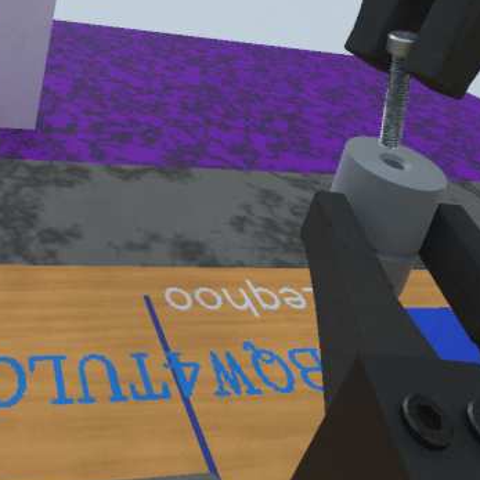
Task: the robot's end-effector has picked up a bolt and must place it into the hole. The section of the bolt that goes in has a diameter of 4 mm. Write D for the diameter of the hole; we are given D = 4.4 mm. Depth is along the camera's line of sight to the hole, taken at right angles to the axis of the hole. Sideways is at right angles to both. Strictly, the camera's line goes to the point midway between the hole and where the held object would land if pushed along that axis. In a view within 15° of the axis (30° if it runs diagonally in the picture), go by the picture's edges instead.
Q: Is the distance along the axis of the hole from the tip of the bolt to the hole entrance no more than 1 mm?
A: No
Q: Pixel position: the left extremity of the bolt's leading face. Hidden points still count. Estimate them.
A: (378, 142)
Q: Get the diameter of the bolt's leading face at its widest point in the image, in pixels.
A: 22 px
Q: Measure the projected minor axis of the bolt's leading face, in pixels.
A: 9 px
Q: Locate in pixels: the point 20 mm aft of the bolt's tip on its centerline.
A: (403, 54)
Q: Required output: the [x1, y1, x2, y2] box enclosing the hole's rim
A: [383, 155, 406, 167]
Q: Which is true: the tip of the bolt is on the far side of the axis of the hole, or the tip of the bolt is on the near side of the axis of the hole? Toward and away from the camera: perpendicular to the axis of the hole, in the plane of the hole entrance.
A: Near side
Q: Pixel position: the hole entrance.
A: (394, 161)
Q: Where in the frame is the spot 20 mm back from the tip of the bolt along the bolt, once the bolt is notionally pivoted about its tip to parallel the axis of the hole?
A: (421, 55)
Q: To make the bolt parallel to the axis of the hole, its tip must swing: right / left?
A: Left
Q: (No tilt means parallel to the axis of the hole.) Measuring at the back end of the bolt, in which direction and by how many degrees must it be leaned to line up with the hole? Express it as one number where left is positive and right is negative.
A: -9°
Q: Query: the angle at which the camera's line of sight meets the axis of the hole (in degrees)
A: 66°
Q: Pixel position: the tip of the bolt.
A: (389, 144)
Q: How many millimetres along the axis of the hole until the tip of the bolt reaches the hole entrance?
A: 4.5 mm
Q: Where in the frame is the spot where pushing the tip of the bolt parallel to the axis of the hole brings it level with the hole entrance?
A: (382, 163)
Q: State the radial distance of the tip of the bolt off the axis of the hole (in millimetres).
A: 3.9 mm
